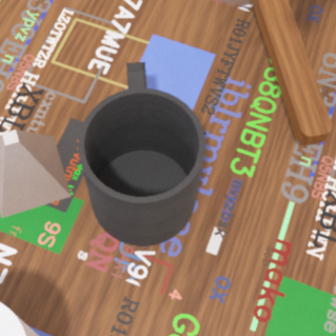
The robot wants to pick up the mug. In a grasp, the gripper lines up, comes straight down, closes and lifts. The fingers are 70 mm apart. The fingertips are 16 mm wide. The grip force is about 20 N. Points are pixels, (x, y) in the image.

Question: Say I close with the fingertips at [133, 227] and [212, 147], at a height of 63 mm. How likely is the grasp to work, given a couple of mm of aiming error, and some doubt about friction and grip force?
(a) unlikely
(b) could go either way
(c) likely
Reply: b
